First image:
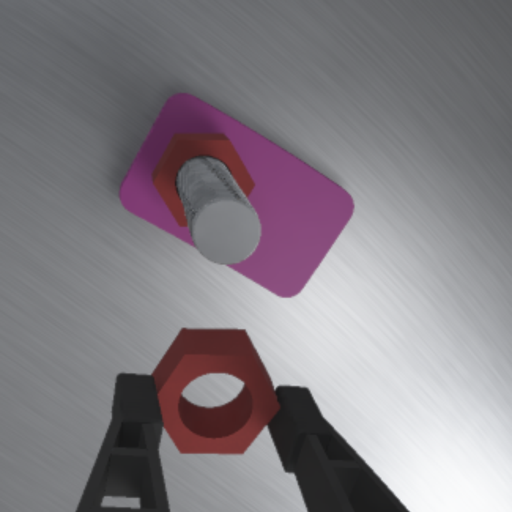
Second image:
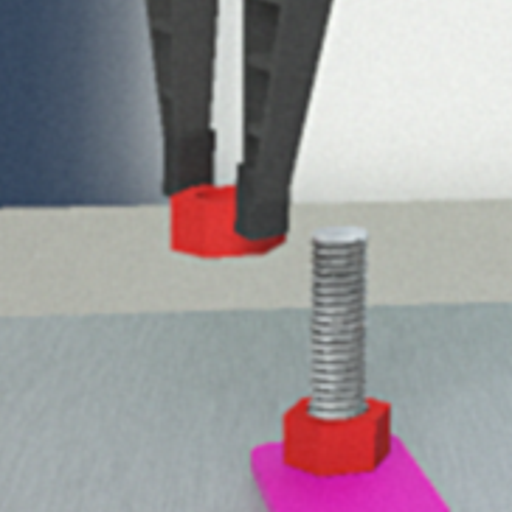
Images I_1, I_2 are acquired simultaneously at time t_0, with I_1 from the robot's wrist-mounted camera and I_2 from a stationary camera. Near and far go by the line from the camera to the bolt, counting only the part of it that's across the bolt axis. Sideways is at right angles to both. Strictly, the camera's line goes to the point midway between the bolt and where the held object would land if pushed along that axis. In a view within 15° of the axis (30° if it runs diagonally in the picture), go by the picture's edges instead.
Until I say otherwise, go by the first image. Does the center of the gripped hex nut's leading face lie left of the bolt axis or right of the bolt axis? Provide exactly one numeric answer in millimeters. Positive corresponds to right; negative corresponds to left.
-12.5

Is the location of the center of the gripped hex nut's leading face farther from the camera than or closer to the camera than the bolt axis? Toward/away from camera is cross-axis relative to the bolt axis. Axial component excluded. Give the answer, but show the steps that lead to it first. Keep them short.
The first image: leading end at (210, 376), bolt at (226, 232)
The second image: leading end at (228, 246), bolt at (339, 231)
Let g be the gap along the axis, d the offset away from the first image's camera, and s the offset to the right in the first image
s ≈ -12.5 mm
In the first image it looks 29.9 mm out along the axis: 0.32 g + 0.94 d + 0.13 s = 29.9
In the second image it looks -3.3 mm out along the axis: 0.98 g - 0.18 d - 0.11 s = -3.3
Solving: g = 1.3 mm, d = 33.1 mm
Final answer: farther

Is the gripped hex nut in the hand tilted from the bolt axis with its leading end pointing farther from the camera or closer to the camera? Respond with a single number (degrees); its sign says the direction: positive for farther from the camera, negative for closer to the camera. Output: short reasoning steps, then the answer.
Leading end at (210, 376)
10 mm back along its center line: (214, 398)
If it were straight, that would be at (214, 398)
The difference has a component of 0.1 px closer to the camera
At about 3.79 px/mm, that's 0.1 / 3.79 = 0.0 mm
Its back end leans asin(0.0 / 10) = 0° that way
Final answer: 0
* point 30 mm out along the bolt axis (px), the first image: (248, 282)
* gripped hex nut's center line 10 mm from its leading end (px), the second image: (229, 207)
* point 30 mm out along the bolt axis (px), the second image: (340, 121)
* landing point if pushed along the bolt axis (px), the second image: (228, 251)
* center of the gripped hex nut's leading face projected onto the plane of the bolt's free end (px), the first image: (210, 374)
